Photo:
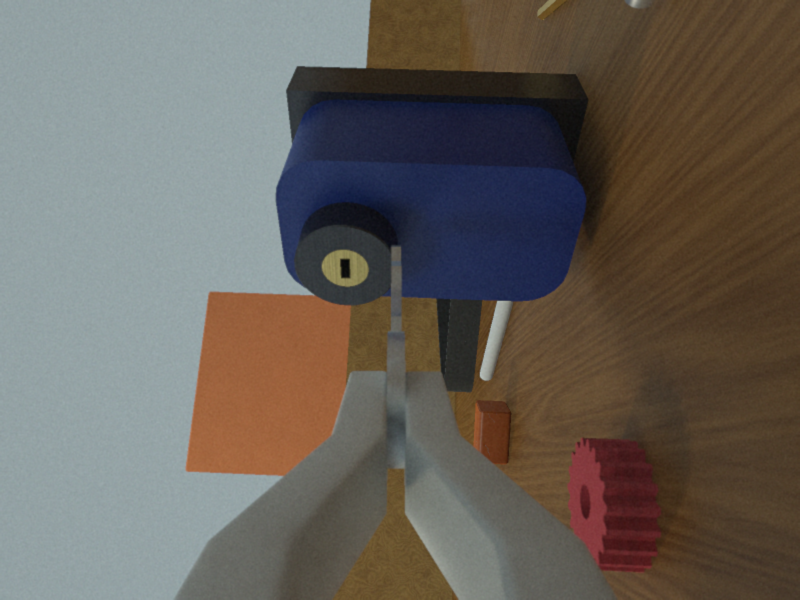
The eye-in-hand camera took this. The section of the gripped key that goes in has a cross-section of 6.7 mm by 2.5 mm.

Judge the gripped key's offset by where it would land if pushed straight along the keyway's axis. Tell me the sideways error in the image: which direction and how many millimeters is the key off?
Right, 12.9 mm

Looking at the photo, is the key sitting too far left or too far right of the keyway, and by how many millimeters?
Too far right, 12.9 mm

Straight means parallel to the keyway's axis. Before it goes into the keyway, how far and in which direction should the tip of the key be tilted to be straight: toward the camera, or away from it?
5° away from the camera

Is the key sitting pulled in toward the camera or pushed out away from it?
Pulled in toward the camera, 9.1 mm.

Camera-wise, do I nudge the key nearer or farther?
farther

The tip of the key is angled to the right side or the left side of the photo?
It is angled to the left side.

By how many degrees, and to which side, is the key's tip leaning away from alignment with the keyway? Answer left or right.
3 degrees, left
